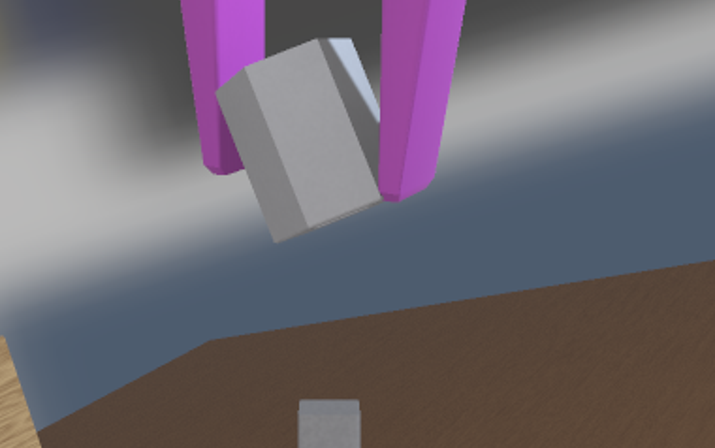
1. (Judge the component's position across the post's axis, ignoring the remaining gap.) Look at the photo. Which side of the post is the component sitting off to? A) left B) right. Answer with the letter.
B

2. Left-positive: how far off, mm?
-2 mm

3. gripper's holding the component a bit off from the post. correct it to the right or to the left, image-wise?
to the left

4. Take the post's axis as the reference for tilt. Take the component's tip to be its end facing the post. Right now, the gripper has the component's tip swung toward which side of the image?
Right

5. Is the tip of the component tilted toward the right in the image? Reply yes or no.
yes

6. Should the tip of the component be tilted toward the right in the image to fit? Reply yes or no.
no

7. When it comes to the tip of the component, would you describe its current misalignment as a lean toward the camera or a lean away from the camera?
Toward

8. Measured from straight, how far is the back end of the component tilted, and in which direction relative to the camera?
6°, away from the camera

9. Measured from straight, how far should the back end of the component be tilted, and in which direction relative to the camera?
6°, toward the camera
